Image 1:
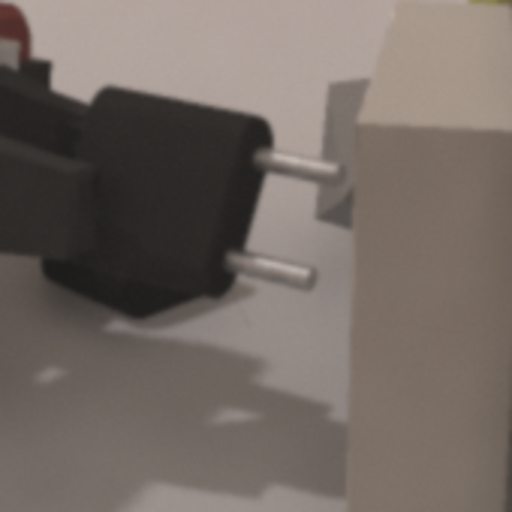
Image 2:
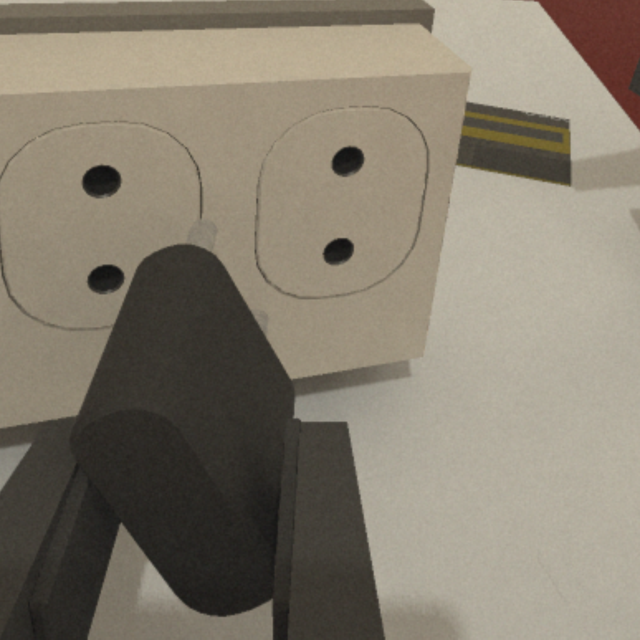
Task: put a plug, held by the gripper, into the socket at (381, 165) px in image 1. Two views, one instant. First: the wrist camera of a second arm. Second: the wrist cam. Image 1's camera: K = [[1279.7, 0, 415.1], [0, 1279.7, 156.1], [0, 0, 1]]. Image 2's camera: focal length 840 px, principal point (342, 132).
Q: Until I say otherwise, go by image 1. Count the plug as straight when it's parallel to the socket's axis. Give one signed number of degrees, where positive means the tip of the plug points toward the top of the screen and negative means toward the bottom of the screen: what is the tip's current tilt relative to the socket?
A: -9
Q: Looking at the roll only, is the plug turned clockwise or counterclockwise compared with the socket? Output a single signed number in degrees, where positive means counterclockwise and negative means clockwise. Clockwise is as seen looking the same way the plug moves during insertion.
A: +29
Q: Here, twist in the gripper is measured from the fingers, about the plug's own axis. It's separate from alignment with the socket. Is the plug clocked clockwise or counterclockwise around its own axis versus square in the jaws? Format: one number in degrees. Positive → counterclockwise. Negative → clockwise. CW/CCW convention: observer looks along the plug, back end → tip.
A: +25
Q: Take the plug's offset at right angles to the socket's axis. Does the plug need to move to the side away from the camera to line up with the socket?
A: Yes
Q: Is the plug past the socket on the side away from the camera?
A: No
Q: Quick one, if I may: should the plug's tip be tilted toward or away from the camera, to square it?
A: Away
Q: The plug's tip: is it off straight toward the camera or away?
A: Toward, by 17°.
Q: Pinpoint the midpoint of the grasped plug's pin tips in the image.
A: (328, 227)
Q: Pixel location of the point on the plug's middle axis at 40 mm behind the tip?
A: (133, 182)
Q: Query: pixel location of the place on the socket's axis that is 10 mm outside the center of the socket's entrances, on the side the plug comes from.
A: (328, 163)
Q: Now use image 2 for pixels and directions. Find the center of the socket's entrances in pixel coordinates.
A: (103, 232)
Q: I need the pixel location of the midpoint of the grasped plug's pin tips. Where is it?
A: (230, 274)
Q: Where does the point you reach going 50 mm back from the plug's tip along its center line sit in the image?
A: (180, 517)
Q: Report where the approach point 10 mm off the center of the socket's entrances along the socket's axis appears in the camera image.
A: (109, 267)
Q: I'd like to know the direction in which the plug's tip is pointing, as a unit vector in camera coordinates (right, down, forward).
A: [-0.01, -0.39, 0.92]
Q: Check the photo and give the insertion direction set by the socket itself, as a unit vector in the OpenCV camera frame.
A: [-0.32, -0.44, 0.84]
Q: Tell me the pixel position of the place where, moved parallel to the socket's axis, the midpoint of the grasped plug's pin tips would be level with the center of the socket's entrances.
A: (221, 248)
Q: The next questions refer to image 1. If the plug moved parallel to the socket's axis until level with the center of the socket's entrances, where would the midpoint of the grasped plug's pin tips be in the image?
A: (372, 230)
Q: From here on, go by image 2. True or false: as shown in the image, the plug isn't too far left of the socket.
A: True
